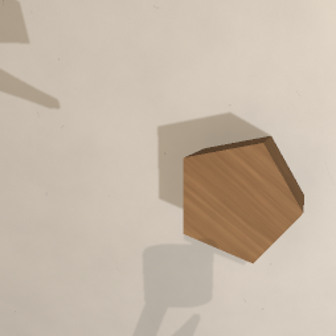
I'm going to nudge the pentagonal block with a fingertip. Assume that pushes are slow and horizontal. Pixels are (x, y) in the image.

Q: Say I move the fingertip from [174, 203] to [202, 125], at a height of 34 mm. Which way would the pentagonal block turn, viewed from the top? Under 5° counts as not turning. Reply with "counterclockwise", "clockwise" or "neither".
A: clockwise
